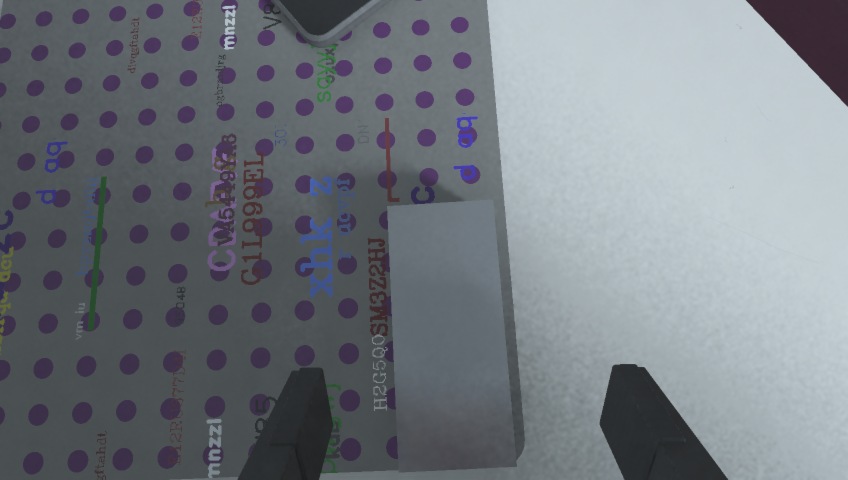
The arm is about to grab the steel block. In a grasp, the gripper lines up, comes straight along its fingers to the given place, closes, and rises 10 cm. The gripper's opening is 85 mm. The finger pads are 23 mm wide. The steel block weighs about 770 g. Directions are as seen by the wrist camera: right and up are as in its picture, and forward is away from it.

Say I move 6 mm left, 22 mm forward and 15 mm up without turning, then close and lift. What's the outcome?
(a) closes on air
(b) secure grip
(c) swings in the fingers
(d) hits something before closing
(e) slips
b

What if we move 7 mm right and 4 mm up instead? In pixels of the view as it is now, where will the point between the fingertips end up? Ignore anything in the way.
(489, 382)

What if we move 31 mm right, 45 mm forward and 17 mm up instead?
(527, 313)
